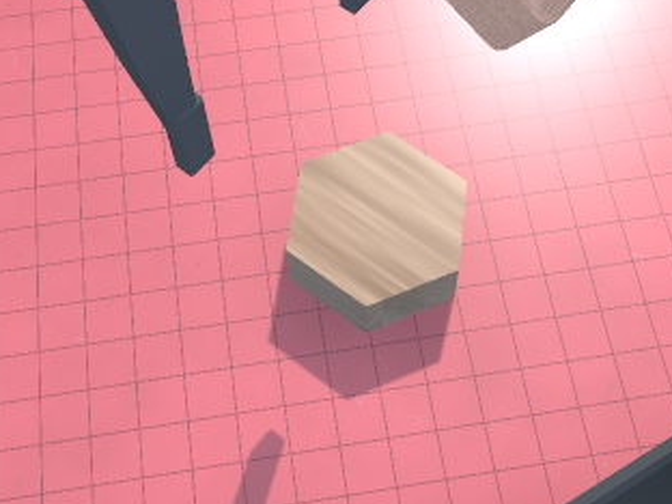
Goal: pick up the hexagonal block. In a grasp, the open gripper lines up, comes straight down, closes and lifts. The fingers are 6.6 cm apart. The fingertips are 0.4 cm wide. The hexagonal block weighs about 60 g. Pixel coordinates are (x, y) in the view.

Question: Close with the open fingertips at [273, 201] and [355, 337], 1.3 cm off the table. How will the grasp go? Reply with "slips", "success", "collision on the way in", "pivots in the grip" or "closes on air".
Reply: slips
